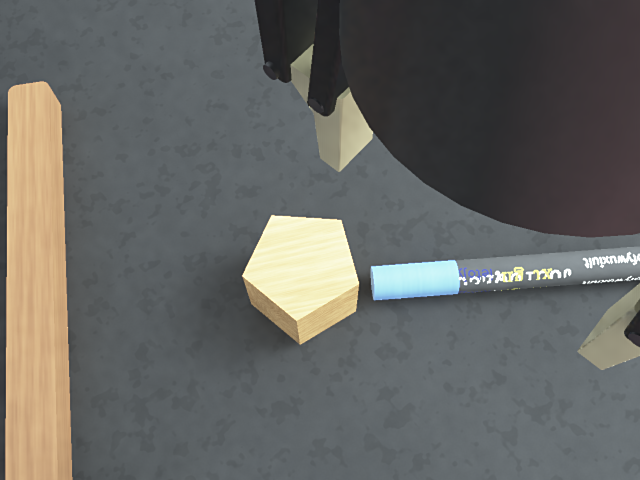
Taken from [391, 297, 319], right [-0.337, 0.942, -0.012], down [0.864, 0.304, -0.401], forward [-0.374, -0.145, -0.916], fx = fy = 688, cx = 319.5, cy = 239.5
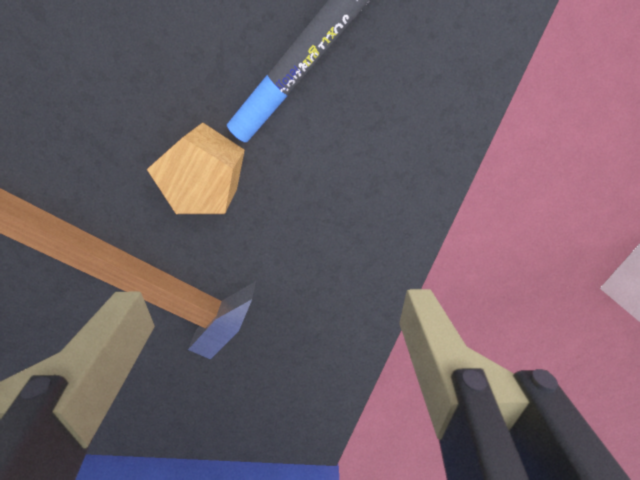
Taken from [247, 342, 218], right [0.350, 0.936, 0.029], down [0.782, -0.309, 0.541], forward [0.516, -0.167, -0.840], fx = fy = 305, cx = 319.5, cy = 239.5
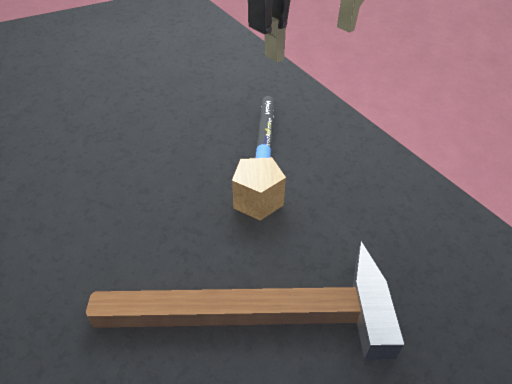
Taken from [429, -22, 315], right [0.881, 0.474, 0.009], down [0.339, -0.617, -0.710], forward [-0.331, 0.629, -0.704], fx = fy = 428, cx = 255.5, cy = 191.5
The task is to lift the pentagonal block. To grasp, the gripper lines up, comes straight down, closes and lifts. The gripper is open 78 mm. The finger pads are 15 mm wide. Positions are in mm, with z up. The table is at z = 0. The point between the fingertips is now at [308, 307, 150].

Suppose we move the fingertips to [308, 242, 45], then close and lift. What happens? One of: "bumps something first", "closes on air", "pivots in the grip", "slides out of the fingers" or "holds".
closes on air

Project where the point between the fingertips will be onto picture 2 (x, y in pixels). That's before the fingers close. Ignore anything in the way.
[198, 215]

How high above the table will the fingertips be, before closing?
45 mm
